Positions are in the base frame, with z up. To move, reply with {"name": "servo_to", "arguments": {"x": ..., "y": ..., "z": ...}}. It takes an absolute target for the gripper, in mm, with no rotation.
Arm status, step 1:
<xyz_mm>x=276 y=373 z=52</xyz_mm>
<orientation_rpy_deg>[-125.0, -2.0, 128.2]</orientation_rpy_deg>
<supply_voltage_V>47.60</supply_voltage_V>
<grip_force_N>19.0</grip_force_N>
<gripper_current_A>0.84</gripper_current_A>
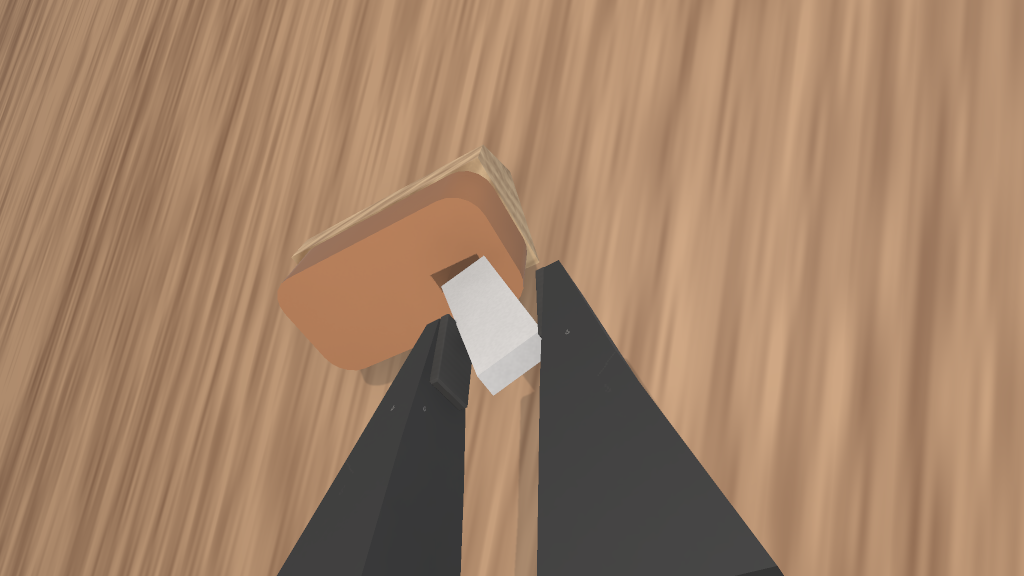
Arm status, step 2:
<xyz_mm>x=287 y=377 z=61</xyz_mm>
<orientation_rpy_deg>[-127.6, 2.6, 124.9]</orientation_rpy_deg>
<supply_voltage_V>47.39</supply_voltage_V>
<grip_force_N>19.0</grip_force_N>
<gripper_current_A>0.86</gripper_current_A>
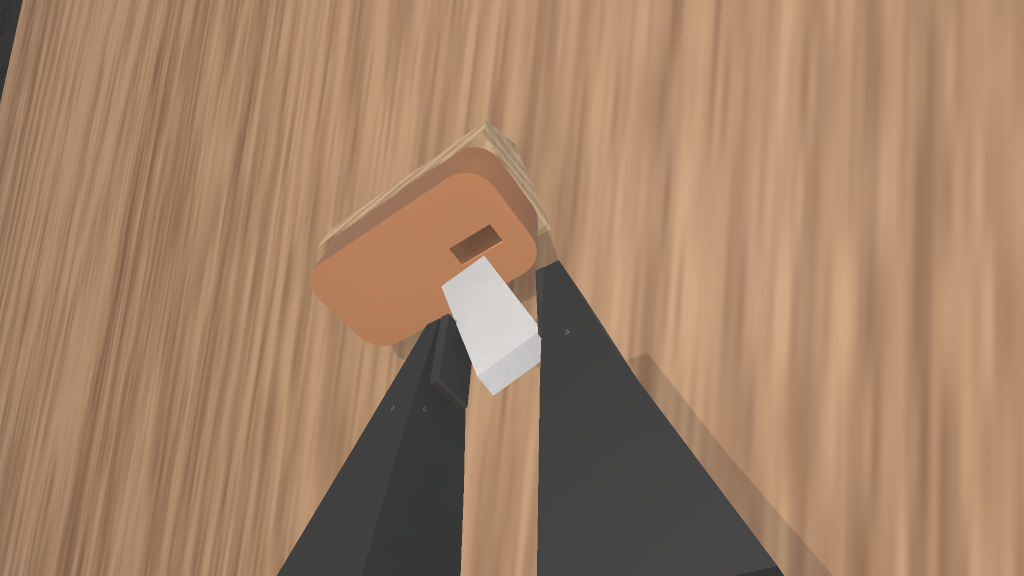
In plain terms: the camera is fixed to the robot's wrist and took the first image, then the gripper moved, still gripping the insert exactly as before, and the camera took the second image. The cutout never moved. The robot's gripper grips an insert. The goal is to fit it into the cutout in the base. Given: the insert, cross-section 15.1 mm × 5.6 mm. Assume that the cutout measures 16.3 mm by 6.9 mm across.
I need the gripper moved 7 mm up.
{"name": "servo_to", "arguments": {"x": 287, "y": 377, "z": 68}}
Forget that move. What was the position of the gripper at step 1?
x=276 y=373 z=52
